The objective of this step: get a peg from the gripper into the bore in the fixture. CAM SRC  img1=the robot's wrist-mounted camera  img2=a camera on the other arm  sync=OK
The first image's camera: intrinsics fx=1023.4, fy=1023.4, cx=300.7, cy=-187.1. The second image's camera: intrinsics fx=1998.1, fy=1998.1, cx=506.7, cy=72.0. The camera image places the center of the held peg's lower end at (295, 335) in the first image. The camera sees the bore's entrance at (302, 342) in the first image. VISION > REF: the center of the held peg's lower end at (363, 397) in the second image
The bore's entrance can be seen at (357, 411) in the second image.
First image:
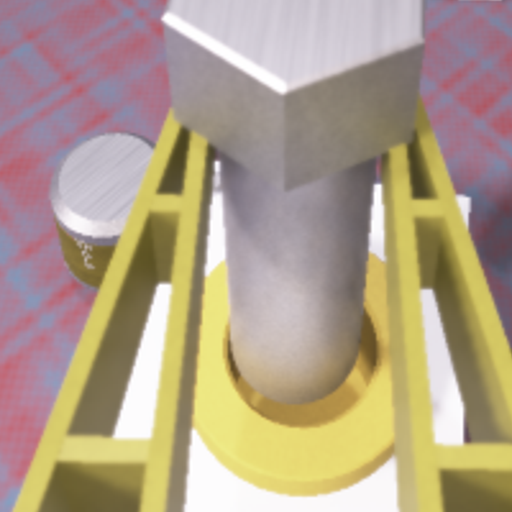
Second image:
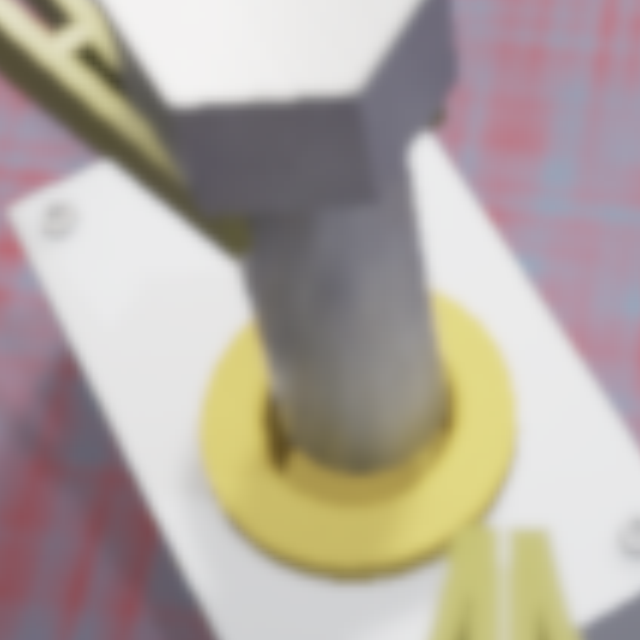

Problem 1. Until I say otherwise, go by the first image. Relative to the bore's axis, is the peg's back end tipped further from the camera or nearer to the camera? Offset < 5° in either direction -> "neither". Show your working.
Tip at (295, 335)
50 mm back along its center line: (298, 148)
If it were straight, that would be at (298, 141)
The difference has a component of 6.8 px nearer to the camera
At about 6.58 px/mm, that's 6.8 / 6.58 = 1.0 mm
Its back end leans asin(1.0 / 50) = 1° that way, so its tip points further from the camera
Answer: neither
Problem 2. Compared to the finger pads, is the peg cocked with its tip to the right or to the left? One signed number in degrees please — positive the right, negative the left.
0
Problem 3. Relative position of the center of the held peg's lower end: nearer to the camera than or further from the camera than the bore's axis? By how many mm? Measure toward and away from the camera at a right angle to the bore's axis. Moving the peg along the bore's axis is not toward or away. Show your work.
The first image: tip at (295, 335), bore at (302, 342)
The second image: tip at (363, 397), bore at (357, 411)
Let g be the gap along the axis, d the offset away from the first image's camera, and s the offset to the right in the first image
s ≈ -1.2 mm
In the first image it looks 0.9 mm out along the axis: 0.45 g + 0.9 d + 0.01 s = 0.9
In the second image it looks 1.5 mm out along the axis: 0.44 g - 0.82 d - 0.37 s = 1.5
Solving: g = 2.2 mm, d = -0.1 mm
Answer: 0.1 mm nearer
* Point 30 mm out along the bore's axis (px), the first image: (305, 237)
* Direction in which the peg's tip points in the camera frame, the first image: [-0.01, 0.79, 0.61]
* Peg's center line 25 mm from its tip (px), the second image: (340, 295)
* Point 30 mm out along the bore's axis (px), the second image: (332, 293)
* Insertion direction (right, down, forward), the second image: [0.03, 0.57, 0.82]
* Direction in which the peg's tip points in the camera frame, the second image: [0.04, 0.59, 0.81]
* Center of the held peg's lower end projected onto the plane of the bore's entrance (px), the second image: (365, 406)
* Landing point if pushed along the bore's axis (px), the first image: (295, 342)
